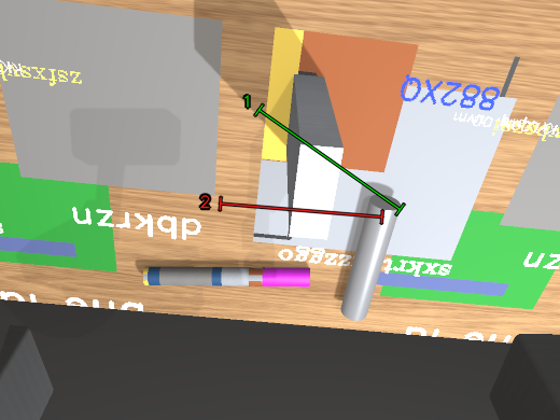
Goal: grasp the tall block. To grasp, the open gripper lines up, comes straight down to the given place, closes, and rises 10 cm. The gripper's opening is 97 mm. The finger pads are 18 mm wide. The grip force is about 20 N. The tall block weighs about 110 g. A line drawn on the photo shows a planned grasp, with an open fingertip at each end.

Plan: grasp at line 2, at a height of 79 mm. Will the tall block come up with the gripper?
Yes.
